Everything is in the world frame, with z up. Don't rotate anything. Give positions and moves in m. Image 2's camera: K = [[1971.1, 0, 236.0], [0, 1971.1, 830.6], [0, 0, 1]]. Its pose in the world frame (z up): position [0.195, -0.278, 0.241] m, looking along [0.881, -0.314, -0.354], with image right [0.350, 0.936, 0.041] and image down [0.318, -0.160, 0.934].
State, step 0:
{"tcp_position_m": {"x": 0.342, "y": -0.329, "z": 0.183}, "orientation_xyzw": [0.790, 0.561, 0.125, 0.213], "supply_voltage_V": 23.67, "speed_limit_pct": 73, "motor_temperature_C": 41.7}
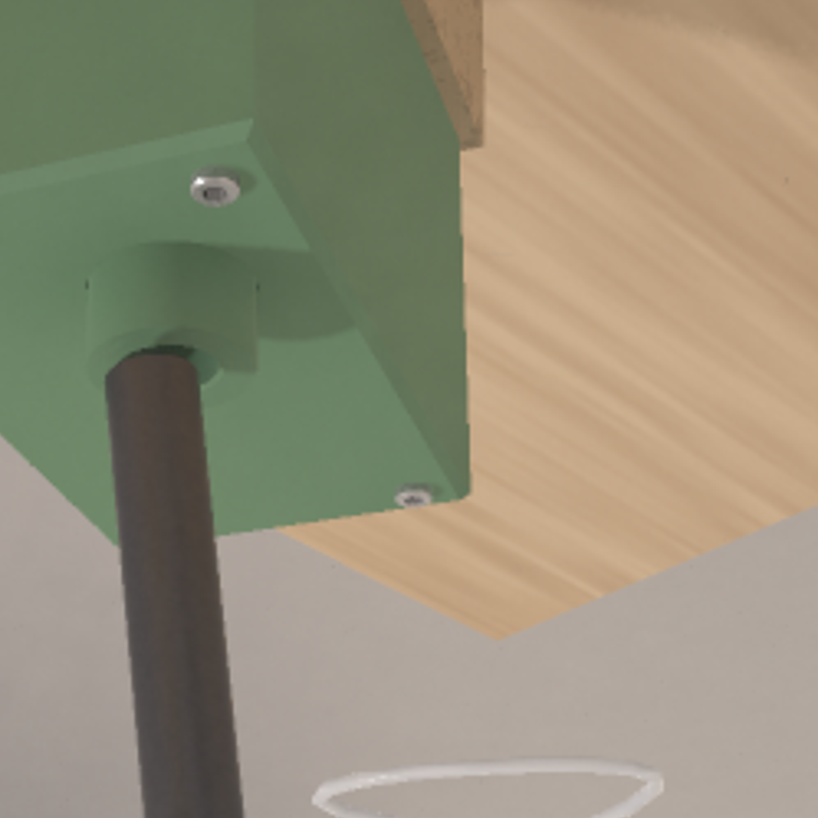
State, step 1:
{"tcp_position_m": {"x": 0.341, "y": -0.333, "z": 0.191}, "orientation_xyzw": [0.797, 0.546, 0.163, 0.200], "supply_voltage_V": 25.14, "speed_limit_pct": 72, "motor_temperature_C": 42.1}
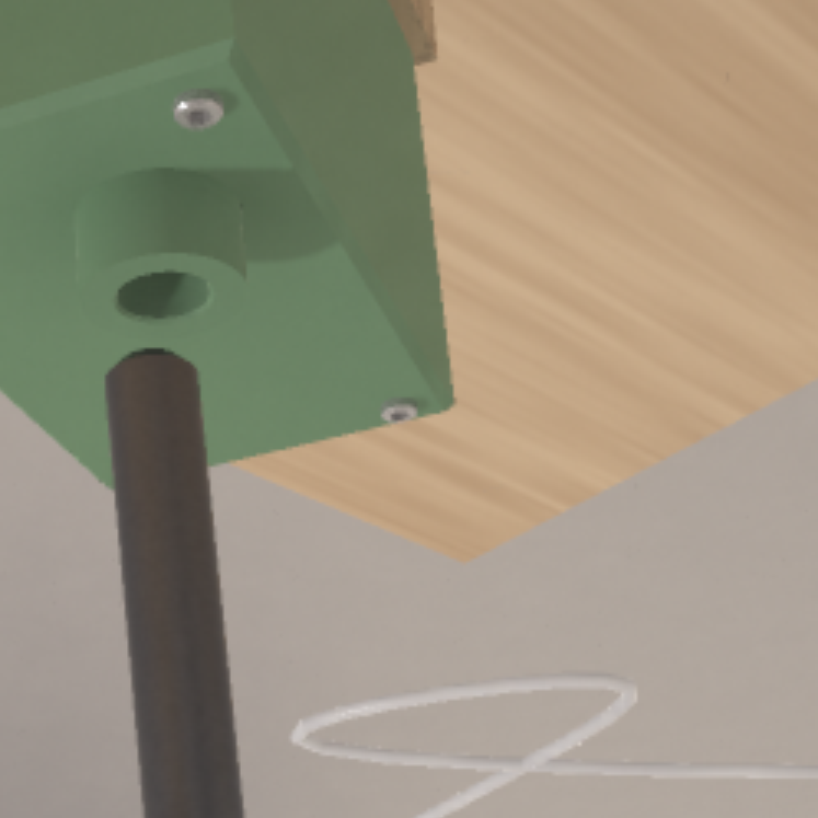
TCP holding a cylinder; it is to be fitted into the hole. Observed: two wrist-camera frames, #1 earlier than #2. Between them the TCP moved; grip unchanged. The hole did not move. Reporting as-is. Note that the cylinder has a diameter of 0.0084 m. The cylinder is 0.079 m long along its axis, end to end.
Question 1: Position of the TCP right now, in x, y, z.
{"x": 0.341, "y": -0.333, "z": 0.191}
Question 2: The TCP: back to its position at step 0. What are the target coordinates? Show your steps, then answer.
Now at {"x": 0.341, "y": -0.333, "z": 0.191}
Move by {"x": 0.001, "y": 0.004, "z": -0.008}
x: 0.341 + 0.001 = 0.342
y: -0.333 + 0.004 = -0.329
z: 0.191 - 0.008 = 0.183
So: {"x": 0.342, "y": -0.329, "z": 0.183}
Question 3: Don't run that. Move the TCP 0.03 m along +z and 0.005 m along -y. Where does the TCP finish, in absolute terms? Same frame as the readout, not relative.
{"x": 0.341, "y": -0.338, "z": 0.221}
